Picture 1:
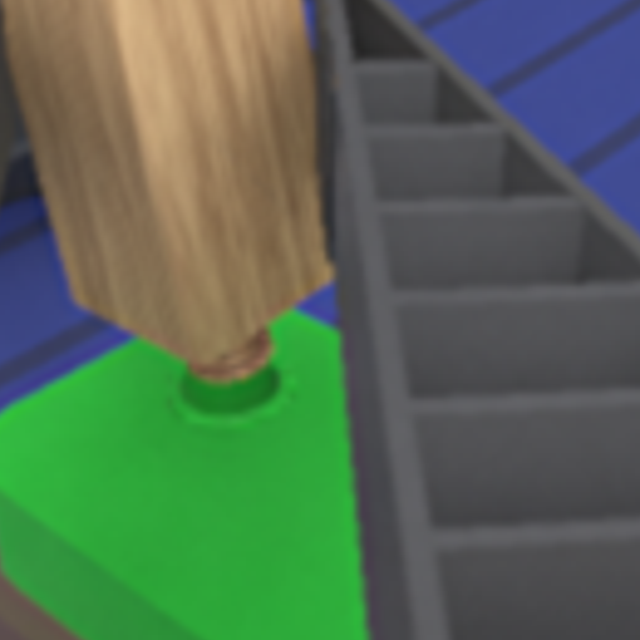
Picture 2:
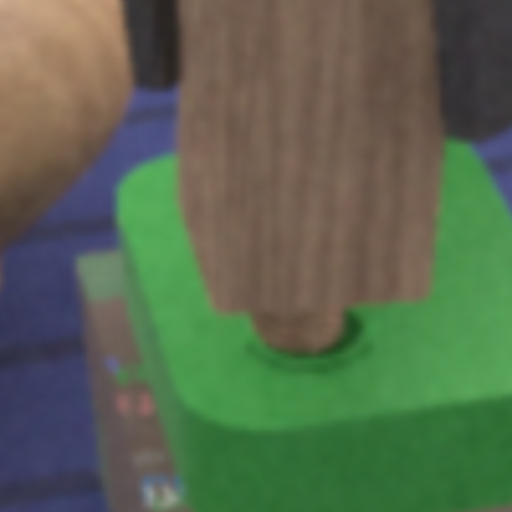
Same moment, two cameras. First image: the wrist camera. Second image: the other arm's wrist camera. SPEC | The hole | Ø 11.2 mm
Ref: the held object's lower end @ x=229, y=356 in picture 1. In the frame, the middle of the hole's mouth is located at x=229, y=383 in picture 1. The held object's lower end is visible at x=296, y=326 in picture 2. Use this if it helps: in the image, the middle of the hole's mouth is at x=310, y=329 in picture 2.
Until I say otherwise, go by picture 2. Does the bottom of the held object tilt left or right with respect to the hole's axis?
left

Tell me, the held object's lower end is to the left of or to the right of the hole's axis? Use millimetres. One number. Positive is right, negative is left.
-1.5

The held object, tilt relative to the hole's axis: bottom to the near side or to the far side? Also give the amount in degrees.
far side, 3°

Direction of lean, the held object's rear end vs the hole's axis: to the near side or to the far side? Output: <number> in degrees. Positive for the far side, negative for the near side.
-3

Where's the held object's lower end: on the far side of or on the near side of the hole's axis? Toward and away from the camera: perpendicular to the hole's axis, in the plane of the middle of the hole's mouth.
near side
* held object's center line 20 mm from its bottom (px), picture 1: x=193, y=203
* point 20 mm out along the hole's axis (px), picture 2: x=303, y=162
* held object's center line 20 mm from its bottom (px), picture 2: x=306, y=161
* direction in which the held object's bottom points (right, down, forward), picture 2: [-0.09, 0.74, 0.67]
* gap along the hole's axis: 1.9 mm
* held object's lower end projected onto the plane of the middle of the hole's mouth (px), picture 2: x=297, y=340
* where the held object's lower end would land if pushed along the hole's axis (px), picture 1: x=231, y=369
